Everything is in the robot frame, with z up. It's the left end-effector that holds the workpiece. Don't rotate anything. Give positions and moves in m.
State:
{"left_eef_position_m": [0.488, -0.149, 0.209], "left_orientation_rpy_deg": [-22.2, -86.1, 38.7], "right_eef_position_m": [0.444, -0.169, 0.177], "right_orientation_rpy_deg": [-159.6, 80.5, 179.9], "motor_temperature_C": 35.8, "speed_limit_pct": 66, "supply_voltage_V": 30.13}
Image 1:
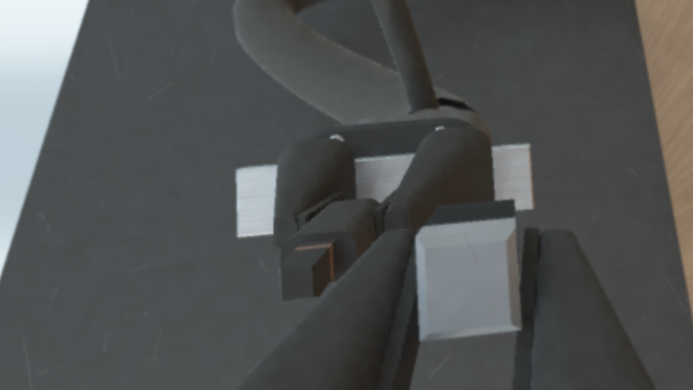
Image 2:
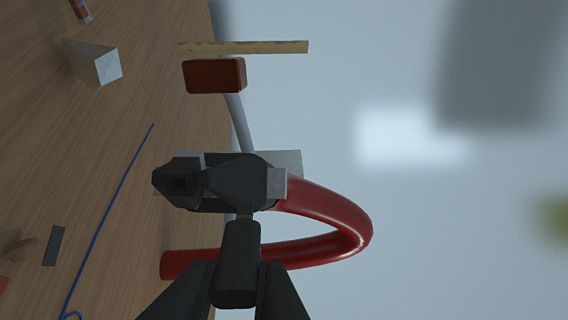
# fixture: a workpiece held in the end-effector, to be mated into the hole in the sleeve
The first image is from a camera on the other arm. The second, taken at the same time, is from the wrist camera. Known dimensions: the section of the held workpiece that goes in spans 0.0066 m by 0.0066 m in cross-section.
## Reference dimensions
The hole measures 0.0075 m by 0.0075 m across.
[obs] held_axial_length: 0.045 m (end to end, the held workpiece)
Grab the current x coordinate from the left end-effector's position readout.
0.488 m
